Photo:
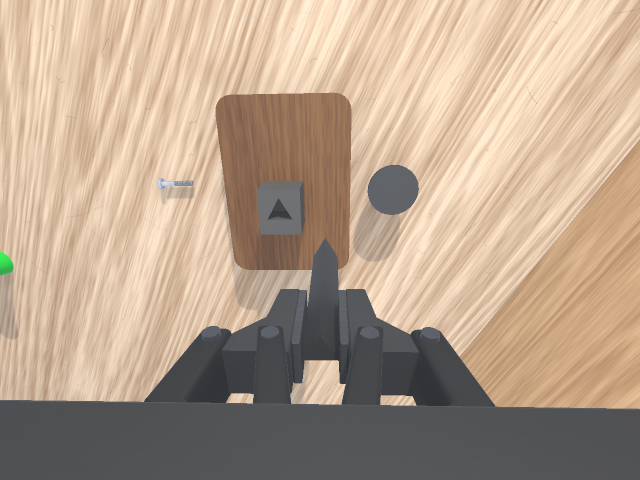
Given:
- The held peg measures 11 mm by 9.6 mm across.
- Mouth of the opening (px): [279, 212]
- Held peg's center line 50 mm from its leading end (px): [322, 318]
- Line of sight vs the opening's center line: 19°
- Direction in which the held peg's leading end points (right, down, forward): [0.03, -0.42, 0.91]
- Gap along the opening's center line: 10 mm
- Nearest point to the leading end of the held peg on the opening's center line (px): [276, 219]
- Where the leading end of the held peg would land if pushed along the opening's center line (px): [325, 241]
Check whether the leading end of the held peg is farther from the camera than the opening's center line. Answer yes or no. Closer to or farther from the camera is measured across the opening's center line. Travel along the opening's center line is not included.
Yes
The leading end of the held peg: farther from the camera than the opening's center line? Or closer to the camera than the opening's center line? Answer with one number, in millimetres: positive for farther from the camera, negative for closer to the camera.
8
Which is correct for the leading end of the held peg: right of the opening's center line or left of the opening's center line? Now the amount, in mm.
Right, 25 mm
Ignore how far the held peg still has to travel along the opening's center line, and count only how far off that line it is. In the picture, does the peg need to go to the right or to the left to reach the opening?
It needs to go to the left.
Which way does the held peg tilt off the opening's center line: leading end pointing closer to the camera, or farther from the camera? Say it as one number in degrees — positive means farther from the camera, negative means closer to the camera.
-2
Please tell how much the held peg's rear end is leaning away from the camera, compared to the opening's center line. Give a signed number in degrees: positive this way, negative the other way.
2
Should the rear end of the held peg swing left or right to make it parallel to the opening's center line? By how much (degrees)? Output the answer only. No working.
Left, 1°
